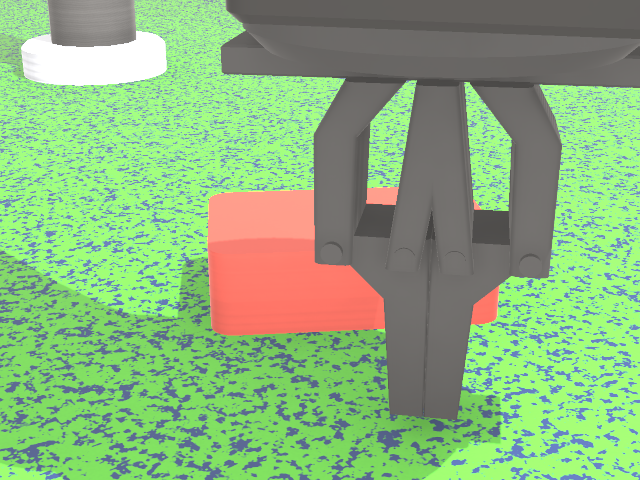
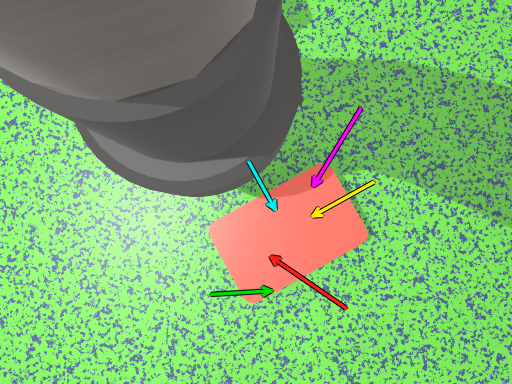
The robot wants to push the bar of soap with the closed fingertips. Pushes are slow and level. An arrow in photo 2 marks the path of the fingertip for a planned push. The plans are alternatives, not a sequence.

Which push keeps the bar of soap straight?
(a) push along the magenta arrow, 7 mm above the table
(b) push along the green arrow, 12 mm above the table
(a)
